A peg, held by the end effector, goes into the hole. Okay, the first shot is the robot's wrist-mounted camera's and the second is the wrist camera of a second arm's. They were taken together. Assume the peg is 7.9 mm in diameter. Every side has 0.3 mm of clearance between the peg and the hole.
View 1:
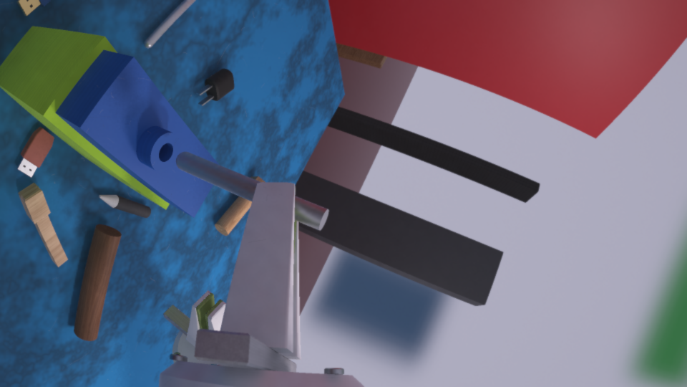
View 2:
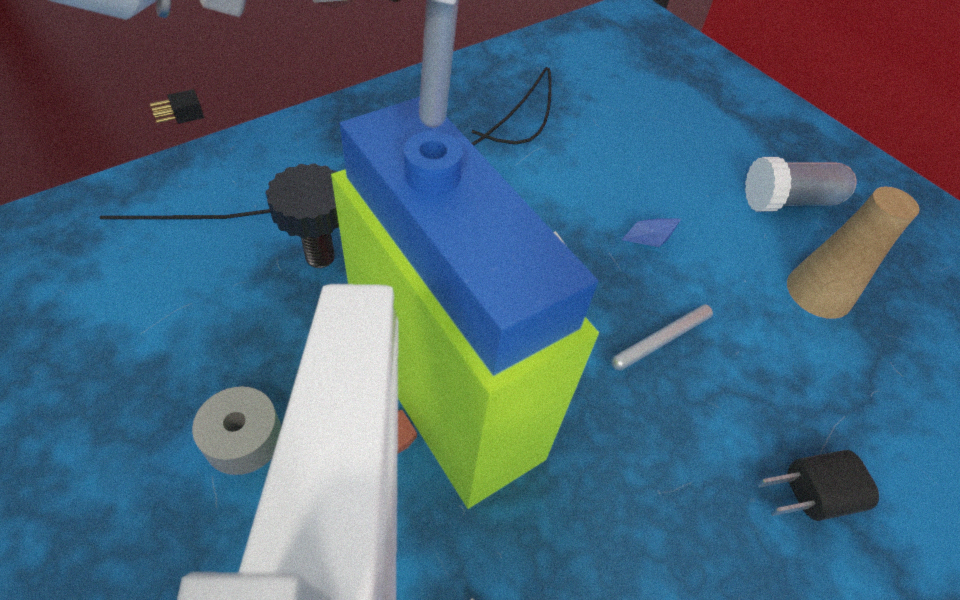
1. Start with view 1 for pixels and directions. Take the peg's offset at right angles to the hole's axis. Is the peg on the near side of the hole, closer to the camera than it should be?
Yes
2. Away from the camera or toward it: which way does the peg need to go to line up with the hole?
away
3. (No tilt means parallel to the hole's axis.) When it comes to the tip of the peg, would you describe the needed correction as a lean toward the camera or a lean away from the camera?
Away
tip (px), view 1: [178, 158]
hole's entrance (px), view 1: [166, 152]
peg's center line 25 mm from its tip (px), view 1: [225, 178]
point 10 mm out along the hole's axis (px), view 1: [181, 159]
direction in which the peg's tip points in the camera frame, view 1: [-0.92, -0.35, 0.18]
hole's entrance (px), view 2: [433, 149]
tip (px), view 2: [431, 124]
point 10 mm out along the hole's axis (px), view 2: [433, 123]
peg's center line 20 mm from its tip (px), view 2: [436, 64]
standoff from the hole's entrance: 8.9 mm
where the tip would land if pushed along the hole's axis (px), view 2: [431, 148]
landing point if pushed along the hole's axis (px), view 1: [164, 151]
